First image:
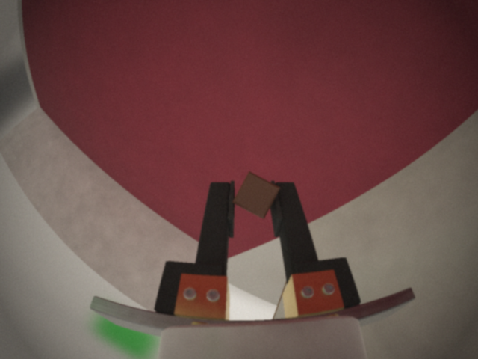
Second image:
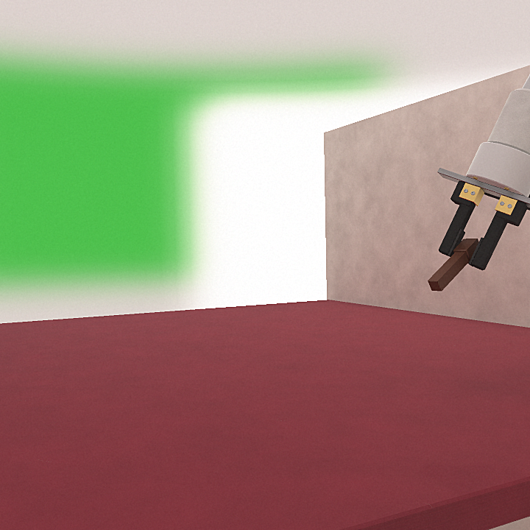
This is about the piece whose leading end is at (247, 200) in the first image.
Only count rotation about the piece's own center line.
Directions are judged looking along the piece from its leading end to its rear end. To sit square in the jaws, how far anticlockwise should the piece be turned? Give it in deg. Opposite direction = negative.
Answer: -28
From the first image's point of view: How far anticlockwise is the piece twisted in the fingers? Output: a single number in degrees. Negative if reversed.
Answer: -28
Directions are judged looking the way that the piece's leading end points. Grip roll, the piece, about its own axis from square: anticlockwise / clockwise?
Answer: clockwise
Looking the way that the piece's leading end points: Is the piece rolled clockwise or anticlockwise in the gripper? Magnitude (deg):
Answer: clockwise, 28°
